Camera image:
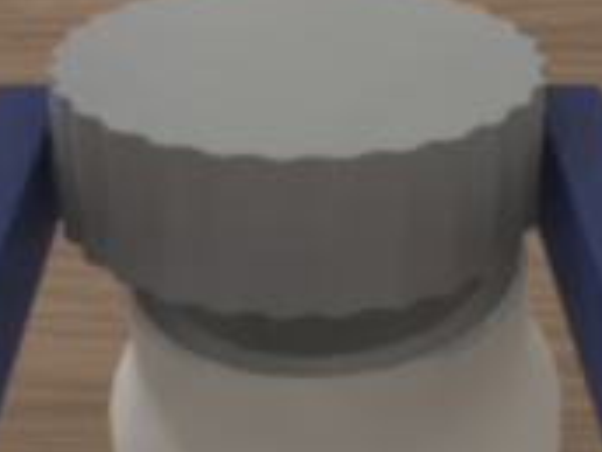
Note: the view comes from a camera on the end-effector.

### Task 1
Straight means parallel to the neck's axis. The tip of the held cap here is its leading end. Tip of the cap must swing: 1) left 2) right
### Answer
2
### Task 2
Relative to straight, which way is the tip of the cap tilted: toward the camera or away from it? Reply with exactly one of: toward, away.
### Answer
toward
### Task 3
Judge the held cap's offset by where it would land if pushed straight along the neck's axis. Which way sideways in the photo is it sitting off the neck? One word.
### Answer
left
